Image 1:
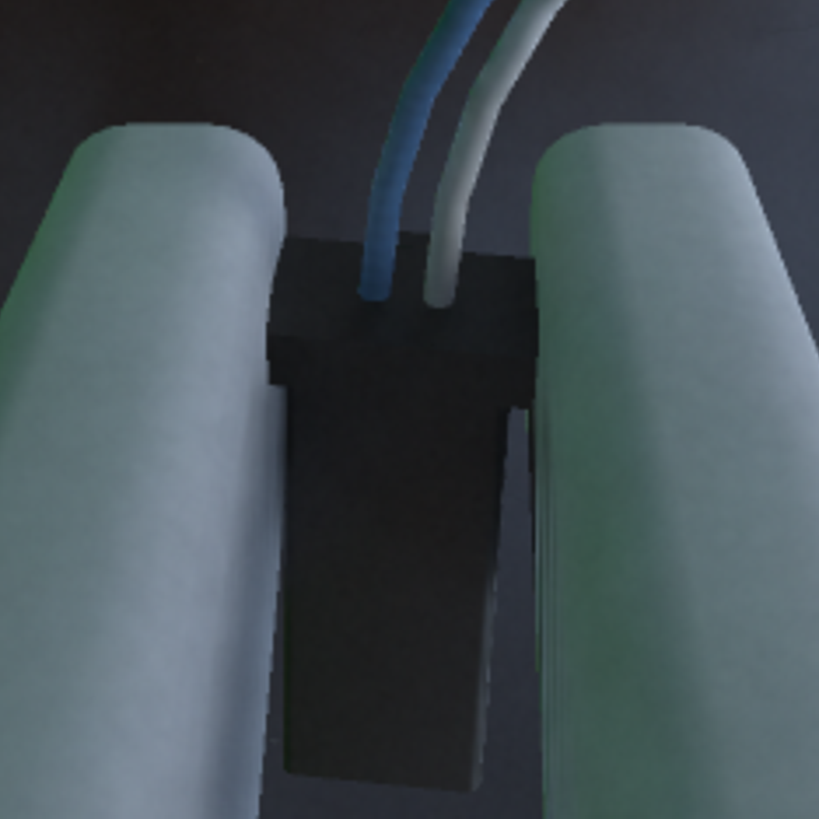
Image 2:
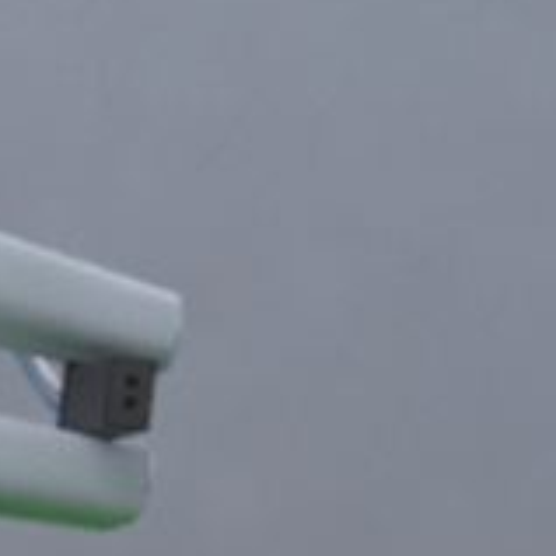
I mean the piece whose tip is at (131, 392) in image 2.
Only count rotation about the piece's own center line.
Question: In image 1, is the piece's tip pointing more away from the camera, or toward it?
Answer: Away

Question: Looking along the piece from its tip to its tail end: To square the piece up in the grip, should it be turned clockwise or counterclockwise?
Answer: Clockwise

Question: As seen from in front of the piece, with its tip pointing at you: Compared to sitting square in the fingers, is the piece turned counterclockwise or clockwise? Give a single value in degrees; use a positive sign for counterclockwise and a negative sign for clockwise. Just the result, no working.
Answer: 5

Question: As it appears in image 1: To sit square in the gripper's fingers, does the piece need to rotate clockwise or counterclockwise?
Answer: Counterclockwise
